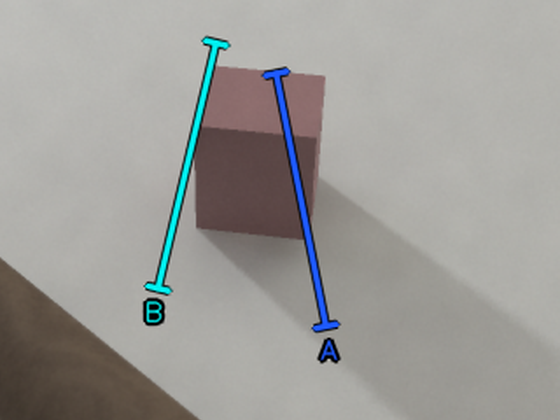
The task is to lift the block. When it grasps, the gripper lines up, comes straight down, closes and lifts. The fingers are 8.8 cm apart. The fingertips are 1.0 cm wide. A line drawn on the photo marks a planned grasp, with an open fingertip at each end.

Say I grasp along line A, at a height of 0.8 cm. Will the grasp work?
Yes
